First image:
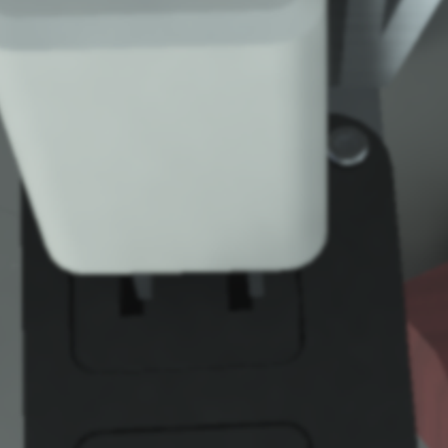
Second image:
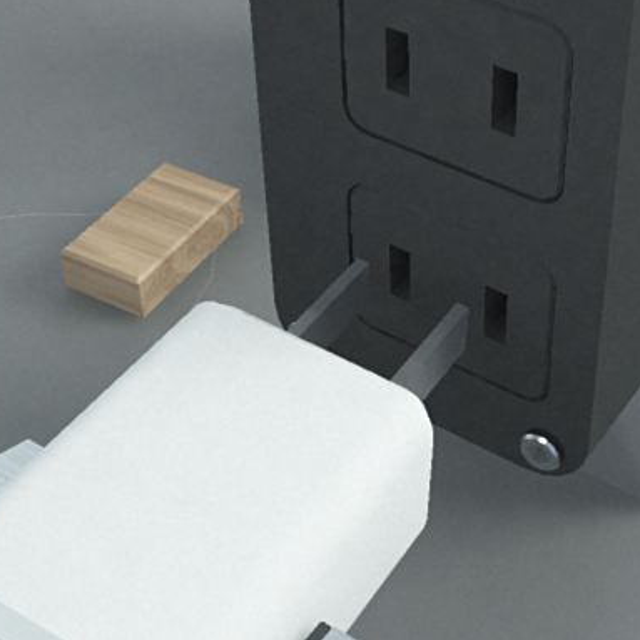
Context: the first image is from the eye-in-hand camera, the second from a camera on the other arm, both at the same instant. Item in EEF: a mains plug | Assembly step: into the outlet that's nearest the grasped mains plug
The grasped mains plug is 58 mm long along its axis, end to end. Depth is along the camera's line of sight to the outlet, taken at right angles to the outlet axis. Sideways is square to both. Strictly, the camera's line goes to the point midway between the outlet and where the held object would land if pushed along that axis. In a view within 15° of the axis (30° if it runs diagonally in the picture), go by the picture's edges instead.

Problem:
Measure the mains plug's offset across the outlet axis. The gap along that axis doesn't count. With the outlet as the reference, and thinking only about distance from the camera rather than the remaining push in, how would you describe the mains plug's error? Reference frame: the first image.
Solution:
Closer to the camera than the target
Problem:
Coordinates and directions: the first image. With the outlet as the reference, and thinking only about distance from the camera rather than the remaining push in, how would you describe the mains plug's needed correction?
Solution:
Further from the camera
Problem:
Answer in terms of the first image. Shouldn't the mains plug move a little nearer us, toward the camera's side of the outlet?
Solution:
No
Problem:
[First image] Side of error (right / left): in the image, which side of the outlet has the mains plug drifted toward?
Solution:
Right
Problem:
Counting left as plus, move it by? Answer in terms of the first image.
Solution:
2.0 mm
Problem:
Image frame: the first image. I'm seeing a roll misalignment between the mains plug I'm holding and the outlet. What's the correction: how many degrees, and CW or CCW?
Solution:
3° CCW
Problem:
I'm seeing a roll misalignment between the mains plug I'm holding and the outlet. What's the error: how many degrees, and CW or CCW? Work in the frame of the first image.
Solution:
3° CW
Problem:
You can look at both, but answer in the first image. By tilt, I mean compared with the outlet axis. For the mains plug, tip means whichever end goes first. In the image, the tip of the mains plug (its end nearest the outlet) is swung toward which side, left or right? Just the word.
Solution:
right
